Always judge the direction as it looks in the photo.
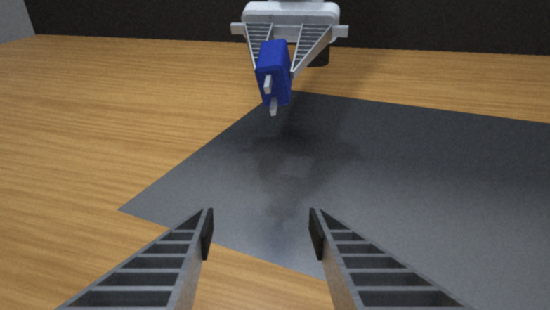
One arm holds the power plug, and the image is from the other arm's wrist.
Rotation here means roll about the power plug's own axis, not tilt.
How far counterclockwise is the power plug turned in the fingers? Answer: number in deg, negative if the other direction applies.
9
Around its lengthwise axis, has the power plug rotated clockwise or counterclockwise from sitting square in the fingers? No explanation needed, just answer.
counterclockwise
